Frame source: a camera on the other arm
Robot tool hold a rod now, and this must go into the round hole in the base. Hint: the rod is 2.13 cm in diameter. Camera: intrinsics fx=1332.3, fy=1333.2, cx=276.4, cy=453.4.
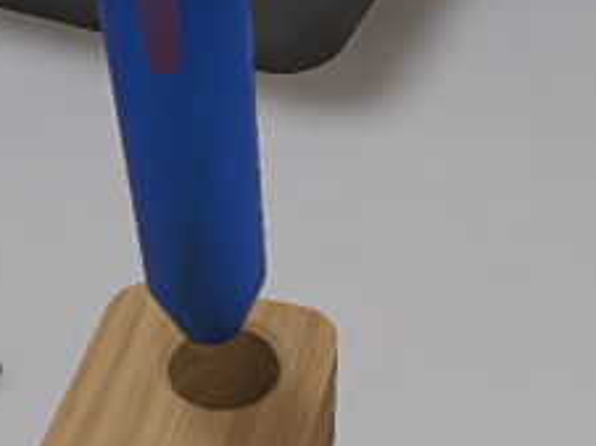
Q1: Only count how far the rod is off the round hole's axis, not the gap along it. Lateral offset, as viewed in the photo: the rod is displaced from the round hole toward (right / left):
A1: Left
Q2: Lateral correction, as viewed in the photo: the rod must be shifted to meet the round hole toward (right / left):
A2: Right
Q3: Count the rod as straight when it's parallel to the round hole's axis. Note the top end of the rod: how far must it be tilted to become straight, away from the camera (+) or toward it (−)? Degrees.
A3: 4°
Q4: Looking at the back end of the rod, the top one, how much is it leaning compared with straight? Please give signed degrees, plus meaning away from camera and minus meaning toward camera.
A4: -4°
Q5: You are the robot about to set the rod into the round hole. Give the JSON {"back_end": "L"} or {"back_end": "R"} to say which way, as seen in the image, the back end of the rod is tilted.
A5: {"back_end": "L"}
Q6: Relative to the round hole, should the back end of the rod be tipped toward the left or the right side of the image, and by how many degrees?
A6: Toward the right side, 2 degrees
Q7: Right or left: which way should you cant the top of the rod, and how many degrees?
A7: Right, 2 degrees
